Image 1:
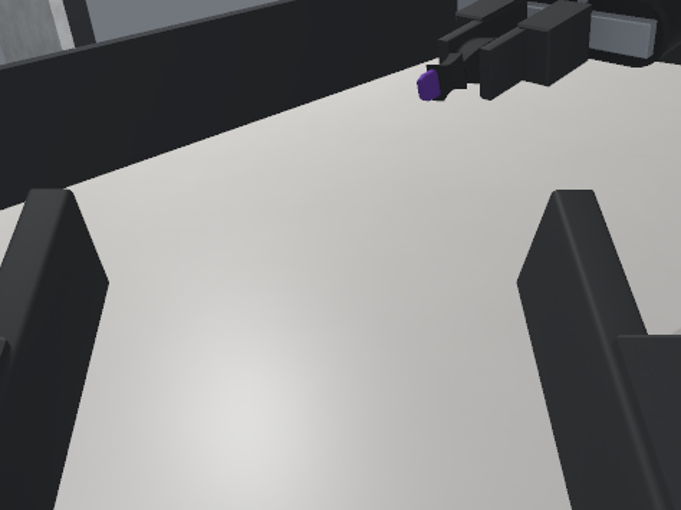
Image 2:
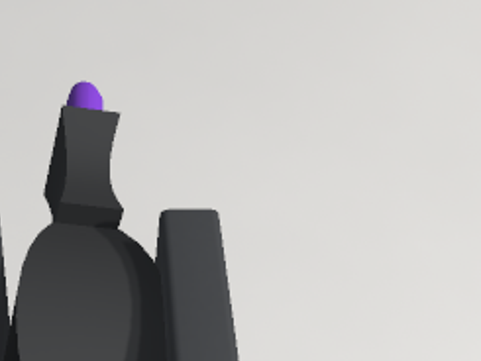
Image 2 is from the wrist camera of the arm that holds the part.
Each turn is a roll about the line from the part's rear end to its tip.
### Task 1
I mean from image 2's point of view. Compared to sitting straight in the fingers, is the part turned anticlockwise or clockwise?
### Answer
clockwise
